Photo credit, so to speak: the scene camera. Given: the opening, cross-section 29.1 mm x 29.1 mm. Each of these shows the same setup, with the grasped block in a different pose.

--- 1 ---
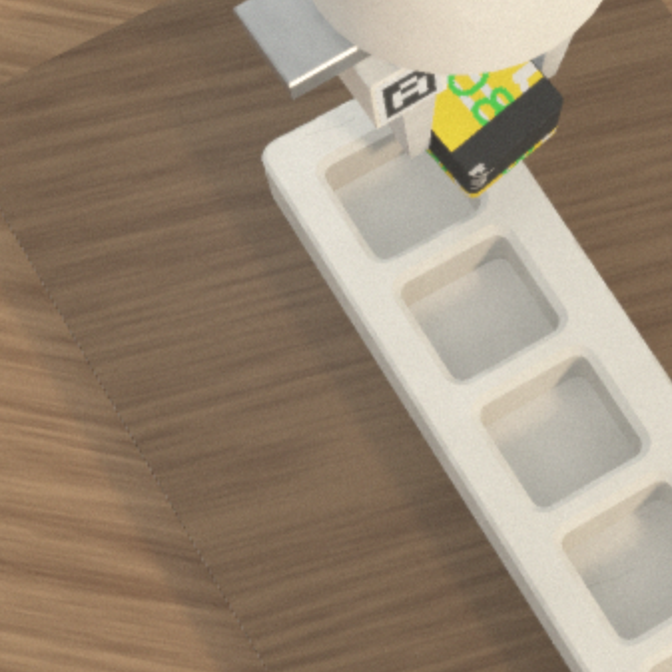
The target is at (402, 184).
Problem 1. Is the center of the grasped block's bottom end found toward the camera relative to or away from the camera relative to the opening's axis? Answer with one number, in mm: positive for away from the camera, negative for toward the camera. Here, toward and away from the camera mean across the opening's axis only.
7
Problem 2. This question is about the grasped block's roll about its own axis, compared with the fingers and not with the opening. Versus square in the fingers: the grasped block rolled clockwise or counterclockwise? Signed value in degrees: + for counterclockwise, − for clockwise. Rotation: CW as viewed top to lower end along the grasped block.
8.2
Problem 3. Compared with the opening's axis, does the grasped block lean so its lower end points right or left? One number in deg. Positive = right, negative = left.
-2.2
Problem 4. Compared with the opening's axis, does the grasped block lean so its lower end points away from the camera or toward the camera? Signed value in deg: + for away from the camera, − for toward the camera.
16.4

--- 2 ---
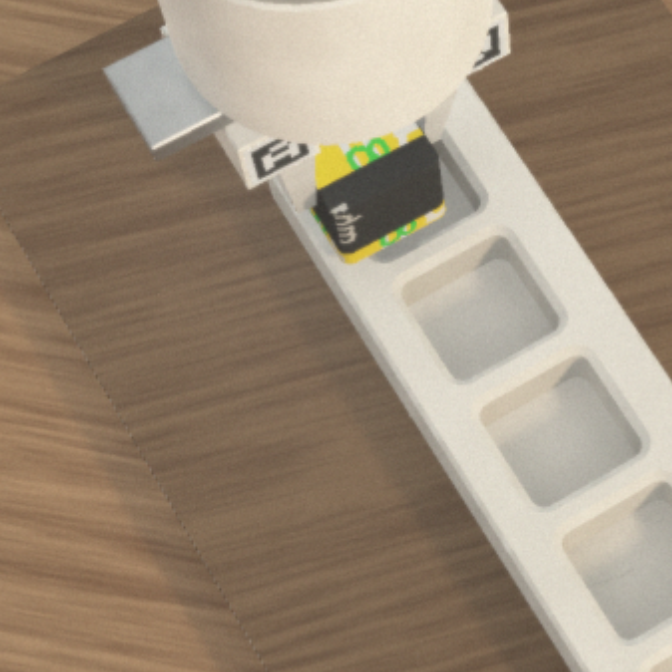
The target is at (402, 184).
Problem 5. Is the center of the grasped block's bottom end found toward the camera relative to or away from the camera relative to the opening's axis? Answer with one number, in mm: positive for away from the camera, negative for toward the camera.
-3
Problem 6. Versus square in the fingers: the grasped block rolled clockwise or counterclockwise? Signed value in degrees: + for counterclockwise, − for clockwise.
0.0
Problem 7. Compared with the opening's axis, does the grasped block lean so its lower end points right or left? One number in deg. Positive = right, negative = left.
0.0
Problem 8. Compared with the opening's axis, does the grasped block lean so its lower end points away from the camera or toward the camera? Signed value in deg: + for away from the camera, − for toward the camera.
0.0

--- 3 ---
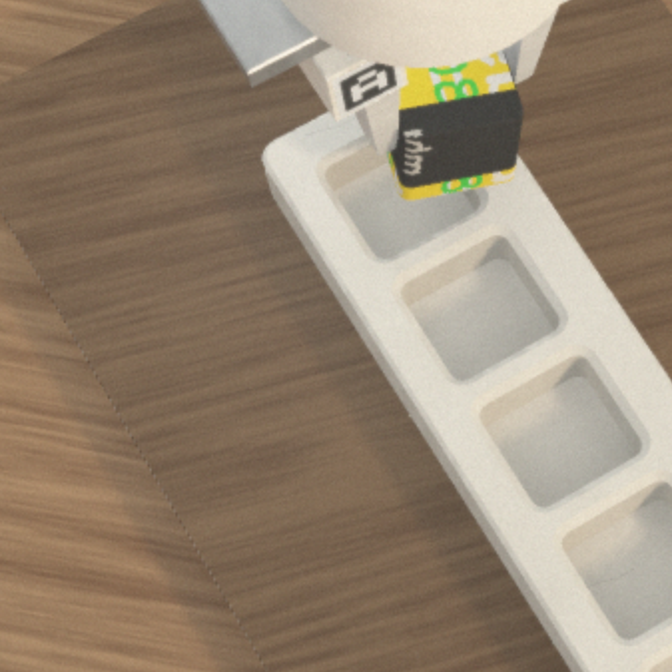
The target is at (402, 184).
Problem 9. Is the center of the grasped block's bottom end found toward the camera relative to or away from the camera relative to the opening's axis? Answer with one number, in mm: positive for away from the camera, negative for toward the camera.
3
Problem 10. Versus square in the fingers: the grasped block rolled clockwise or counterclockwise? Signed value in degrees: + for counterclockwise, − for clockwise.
-15.2
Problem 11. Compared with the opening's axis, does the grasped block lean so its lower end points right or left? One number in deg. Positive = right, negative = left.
-7.0
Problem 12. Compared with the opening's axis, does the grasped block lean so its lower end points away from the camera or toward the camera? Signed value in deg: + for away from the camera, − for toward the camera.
-3.8

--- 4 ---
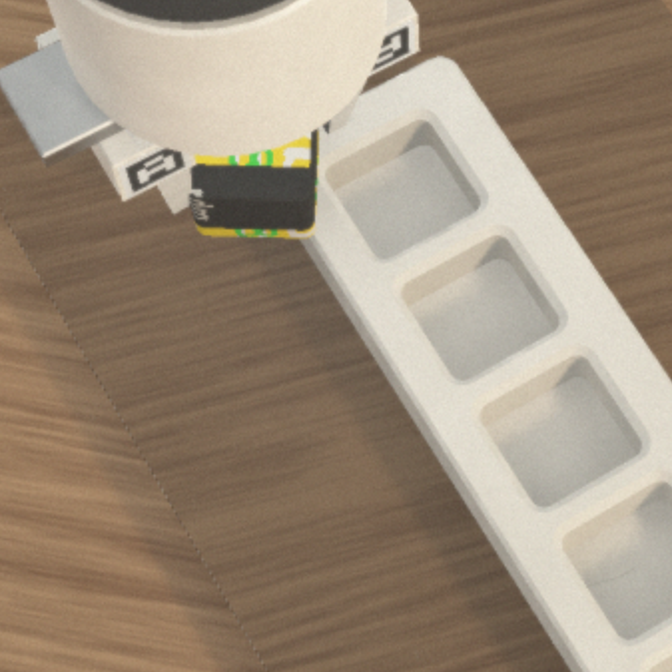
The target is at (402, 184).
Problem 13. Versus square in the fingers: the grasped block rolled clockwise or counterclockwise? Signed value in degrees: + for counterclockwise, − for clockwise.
-31.5
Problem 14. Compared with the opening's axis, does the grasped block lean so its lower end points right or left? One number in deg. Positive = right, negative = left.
-2.0
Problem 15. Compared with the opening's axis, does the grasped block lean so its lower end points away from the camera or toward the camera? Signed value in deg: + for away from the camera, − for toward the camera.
7.9

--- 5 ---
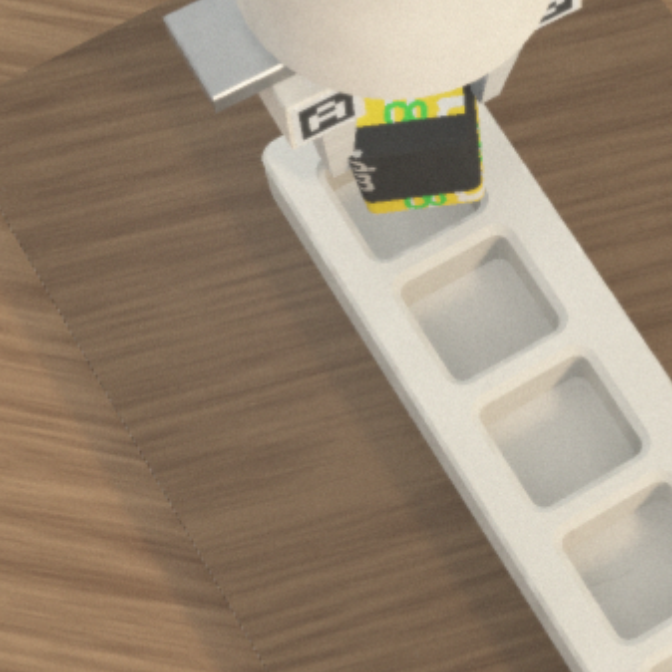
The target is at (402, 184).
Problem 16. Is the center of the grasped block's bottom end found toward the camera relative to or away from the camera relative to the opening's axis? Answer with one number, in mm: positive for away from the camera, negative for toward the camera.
0
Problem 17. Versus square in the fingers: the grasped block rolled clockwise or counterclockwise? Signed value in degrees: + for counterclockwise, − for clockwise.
-25.6
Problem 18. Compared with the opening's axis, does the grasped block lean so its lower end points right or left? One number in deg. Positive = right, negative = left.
5.3
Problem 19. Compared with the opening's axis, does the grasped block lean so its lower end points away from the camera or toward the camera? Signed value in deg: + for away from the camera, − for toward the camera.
-2.0

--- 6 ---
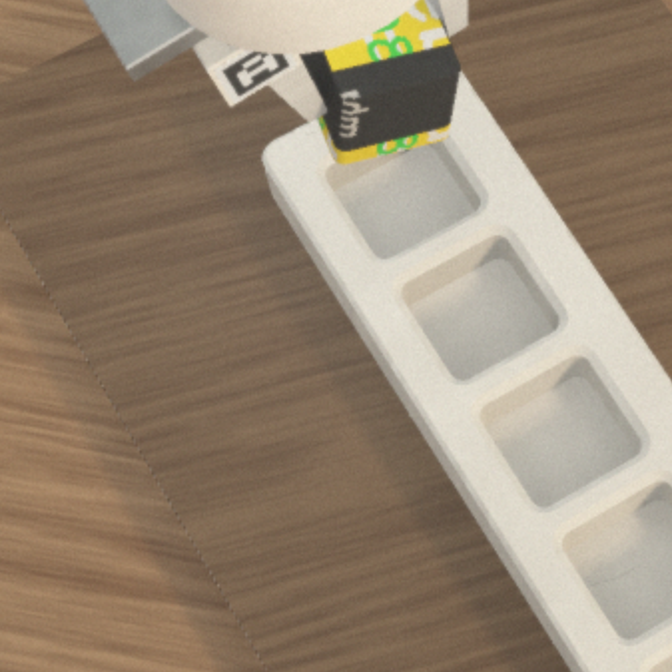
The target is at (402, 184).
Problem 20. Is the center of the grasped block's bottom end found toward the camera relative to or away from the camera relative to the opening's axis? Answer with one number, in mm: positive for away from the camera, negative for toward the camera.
7
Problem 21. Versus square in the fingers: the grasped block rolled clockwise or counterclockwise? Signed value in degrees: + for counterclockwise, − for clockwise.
-10.3
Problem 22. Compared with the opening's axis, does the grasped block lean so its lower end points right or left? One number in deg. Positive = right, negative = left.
-9.5
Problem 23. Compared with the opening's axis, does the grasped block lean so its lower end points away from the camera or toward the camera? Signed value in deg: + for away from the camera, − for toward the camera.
-3.0

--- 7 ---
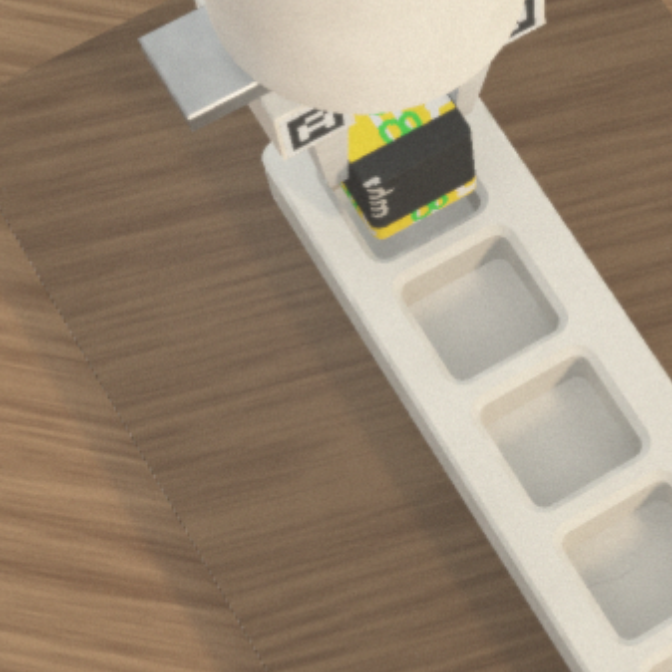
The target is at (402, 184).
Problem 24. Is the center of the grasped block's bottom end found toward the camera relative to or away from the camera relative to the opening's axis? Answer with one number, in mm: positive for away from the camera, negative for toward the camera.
0
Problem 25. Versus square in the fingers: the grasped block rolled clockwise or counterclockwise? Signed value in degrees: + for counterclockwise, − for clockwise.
0.0
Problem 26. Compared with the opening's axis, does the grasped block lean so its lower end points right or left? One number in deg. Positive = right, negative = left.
0.0
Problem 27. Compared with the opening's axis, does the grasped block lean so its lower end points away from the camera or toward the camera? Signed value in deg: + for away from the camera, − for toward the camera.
0.0

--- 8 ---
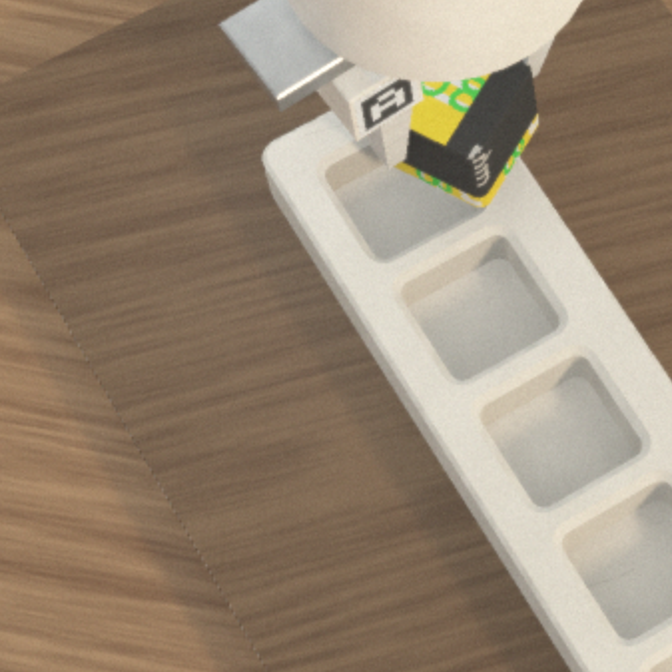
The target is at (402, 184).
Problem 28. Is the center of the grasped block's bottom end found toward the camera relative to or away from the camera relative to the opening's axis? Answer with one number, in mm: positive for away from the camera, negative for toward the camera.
8
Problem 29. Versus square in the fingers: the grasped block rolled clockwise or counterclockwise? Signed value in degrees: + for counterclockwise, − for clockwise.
24.9
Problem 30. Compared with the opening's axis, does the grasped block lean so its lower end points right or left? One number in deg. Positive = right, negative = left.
2.5
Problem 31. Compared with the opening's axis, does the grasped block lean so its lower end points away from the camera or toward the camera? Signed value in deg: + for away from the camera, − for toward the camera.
1.2
